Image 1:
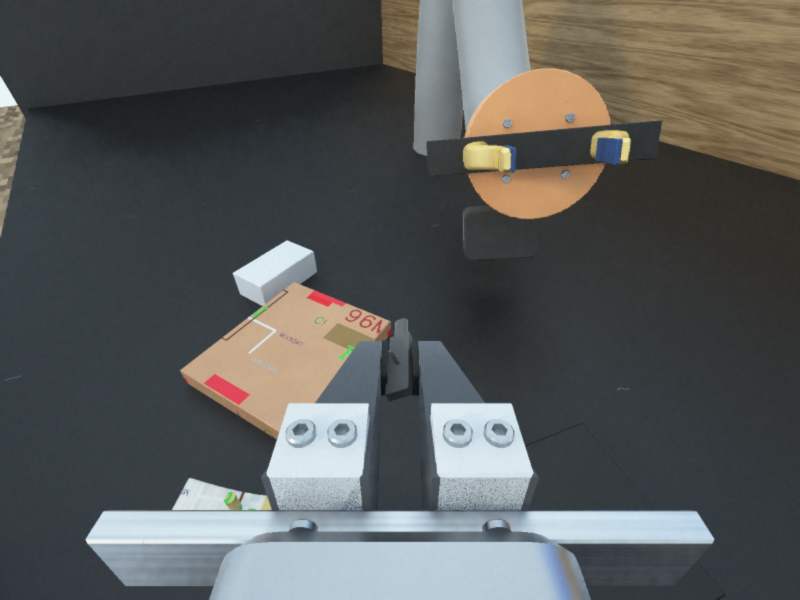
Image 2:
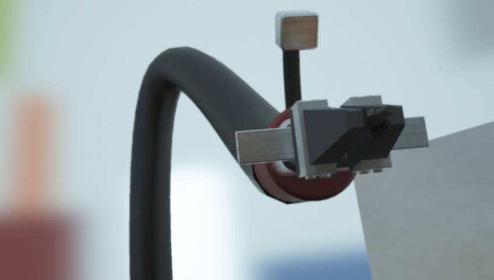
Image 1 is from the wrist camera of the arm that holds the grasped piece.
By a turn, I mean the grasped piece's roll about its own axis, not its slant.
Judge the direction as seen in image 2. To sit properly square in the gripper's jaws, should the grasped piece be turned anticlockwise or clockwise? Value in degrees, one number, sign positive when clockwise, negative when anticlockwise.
-24

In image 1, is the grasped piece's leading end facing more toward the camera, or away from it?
Away
